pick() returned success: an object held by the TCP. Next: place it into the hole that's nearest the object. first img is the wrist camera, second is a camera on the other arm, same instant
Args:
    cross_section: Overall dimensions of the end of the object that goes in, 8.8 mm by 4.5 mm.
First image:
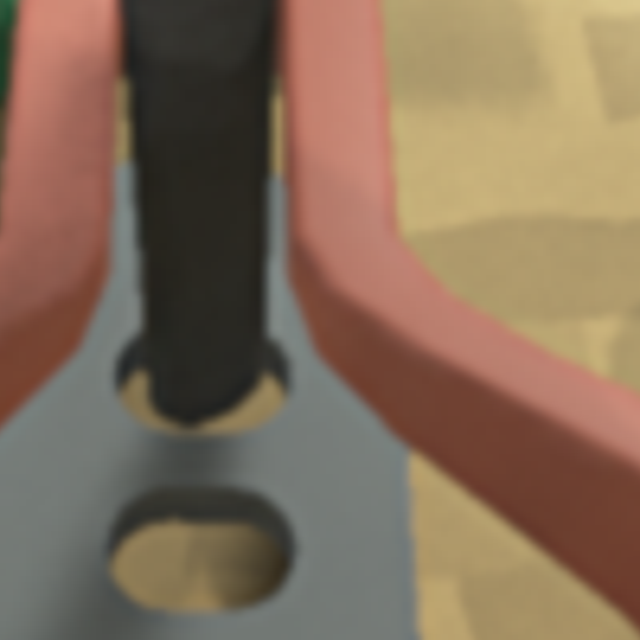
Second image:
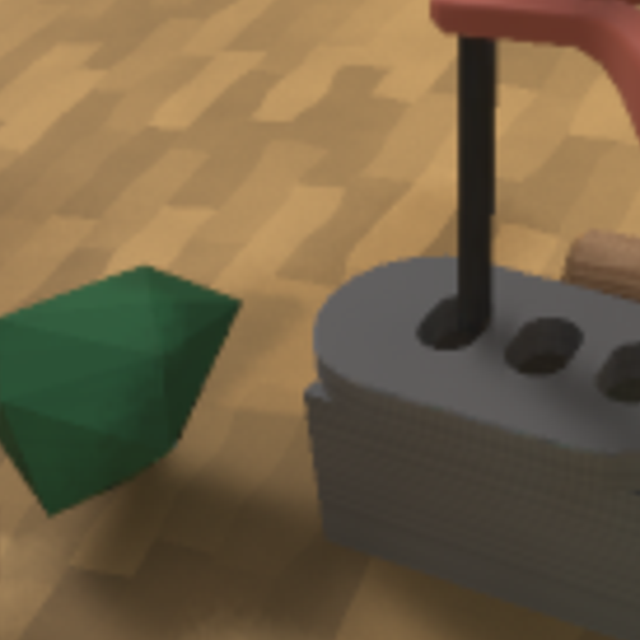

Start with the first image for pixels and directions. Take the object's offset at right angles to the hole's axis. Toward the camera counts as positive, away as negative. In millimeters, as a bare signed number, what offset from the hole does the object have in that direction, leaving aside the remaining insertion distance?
3
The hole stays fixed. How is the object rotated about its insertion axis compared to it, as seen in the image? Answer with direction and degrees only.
counterclockwise 25 degrees
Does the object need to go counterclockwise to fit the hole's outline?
No
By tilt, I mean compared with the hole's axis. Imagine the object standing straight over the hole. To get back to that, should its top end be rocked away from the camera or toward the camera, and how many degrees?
Away from the camera, 2 degrees.
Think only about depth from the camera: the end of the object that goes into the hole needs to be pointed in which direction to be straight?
Toward the camera
